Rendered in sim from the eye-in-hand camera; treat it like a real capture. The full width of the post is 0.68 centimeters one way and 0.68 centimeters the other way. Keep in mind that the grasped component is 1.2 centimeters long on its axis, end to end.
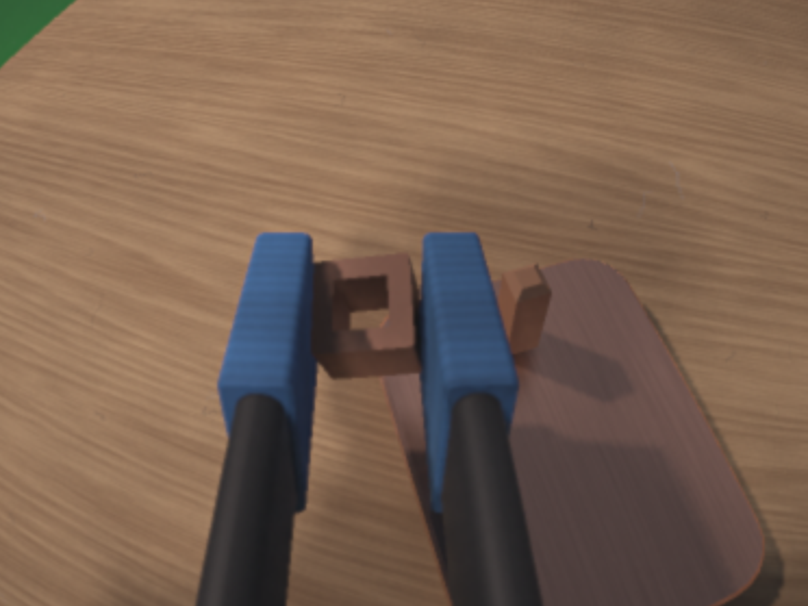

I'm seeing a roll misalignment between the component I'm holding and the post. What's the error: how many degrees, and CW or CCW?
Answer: 14° CW
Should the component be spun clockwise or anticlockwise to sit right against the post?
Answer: anticlockwise
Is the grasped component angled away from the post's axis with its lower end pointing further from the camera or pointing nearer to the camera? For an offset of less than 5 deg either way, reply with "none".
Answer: further
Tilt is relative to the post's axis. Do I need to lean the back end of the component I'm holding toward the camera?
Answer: No.
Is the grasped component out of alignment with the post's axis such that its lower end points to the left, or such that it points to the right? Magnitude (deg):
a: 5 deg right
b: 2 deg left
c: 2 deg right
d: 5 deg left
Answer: a
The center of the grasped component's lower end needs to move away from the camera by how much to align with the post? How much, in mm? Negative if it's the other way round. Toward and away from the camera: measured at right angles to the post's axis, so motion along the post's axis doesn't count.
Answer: +14.3
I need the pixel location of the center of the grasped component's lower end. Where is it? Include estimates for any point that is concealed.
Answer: (375, 333)
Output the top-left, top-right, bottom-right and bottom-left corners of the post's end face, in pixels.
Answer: (514, 271), (533, 266), (542, 283), (522, 288)
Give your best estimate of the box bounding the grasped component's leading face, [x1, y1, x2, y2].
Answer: [330, 287, 424, 380]
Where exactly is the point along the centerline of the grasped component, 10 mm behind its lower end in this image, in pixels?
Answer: (363, 309)
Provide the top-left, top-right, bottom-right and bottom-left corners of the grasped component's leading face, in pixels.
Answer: (331, 296), (419, 287), (424, 373), (330, 380)
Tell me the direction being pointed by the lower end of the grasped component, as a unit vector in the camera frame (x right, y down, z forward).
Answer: [0.19, 0.56, 0.81]
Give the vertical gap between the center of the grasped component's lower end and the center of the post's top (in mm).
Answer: 2.1 mm
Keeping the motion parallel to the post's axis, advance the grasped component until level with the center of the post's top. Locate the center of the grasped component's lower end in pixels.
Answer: (376, 340)
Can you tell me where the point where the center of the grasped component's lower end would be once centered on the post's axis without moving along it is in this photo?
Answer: (529, 269)
